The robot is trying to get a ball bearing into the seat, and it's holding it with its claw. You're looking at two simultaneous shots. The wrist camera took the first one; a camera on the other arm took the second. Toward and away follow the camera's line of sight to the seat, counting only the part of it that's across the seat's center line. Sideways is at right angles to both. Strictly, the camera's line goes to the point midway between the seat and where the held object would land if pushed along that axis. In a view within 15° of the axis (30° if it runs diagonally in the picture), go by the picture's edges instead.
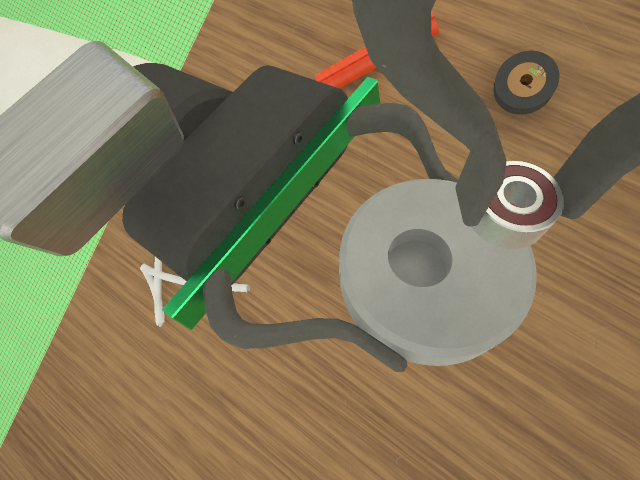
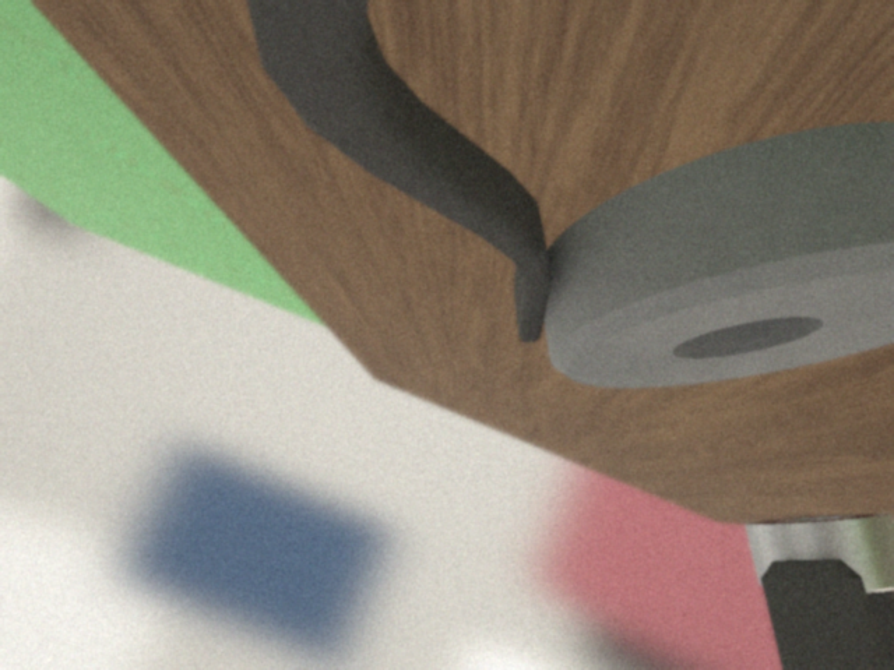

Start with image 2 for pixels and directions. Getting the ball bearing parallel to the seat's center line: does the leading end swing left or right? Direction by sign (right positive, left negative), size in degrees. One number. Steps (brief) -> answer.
Leading end at [814, 518]
10 mm back along its center line: [834, 591]
If it were straight, that would be at [834, 591]
The difference has a component of 0.0 px left
At about 8.18 px/mm, that's 0.0 / 8.18 = 0.0 mm
Its rear end leans asin(0.0 / 10) = 0° that way
So: 0
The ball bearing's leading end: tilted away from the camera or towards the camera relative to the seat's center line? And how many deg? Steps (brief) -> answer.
Leading end at [814, 518]
10 mm back along its center line: [834, 591]
If it were straight, that would be at [834, 591]
The difference has a component of 0.1 px towards the camera
At about 1.24 px/mm, that's 0.1 / 1.24 = 0.1 mm
Its rear end leans asin(0.1 / 10) = 1° that way, so its leading end points away from the camera
So: away, 1°
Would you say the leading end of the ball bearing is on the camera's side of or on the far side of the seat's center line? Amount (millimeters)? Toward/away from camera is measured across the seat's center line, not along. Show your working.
Image 2: leading end at [814, 518], seat at [744, 339]
Image 1: leading end at [506, 213], seat at [419, 257]
Let g be the gap along the axis, d the offset away from image 2's camera, and s the offset to the right in image 2
s ≈ 2.7 mm
In image 2 it looks 28.0 mm out along the axis: 0.98 g + 0.21 d = 28.0
In image 1 it looks 15.0 mm across the axis (right is positive): 0.96 d - 0.29 s = 15.0
Solving: g = 25.0 mm, d = 16.4 mm
So: far side, 16.4 mm
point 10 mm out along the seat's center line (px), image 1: [425, 242]
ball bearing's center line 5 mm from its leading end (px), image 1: [513, 203]
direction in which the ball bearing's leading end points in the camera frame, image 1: [0.07, 0.44, 0.90]
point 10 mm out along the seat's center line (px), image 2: [762, 410]
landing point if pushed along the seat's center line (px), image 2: [770, 356]
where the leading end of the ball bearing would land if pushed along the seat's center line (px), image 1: [476, 255]
